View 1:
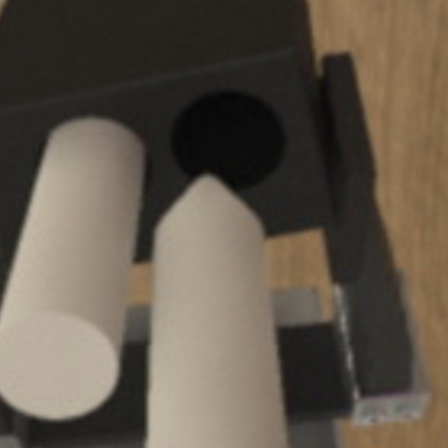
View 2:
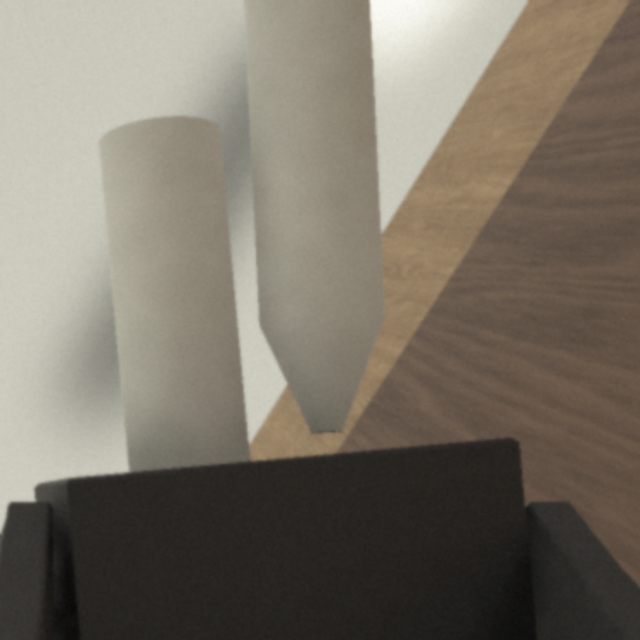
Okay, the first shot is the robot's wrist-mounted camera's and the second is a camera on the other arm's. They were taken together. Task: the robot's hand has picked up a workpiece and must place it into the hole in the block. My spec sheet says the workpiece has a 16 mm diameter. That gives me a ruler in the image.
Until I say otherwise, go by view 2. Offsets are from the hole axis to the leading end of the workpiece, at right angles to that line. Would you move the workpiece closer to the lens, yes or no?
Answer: No
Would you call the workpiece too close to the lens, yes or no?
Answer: Yes
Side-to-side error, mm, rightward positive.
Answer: -2.2 mm
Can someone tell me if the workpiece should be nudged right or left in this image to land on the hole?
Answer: It should be nudged right.
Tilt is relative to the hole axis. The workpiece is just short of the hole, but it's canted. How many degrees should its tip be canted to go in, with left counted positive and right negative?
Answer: -2°
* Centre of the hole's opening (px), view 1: x=228, y=141
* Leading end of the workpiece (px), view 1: x=207, y=187
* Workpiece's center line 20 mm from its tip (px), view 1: x=210, y=268
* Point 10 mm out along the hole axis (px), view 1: x=228, y=177
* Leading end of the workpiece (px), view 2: x=326, y=432
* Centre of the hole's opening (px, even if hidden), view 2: x=345, y=454
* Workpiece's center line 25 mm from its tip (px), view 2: x=317, y=238
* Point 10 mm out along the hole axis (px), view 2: x=339, y=380
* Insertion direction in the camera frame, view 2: [0.09, 1.00, 0.01]
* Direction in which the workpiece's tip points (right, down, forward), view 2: [0.05, 1.00, 0.01]
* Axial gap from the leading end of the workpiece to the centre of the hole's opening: 3.0 mm
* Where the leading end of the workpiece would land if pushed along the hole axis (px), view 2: x=328, y=455
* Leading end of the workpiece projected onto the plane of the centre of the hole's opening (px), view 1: x=207, y=176
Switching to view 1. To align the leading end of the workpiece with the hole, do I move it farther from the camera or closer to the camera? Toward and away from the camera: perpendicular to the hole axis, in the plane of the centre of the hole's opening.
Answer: Closer
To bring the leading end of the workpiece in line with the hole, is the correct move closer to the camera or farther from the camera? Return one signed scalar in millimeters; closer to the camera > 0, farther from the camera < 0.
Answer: 6.3
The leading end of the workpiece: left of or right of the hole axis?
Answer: Left
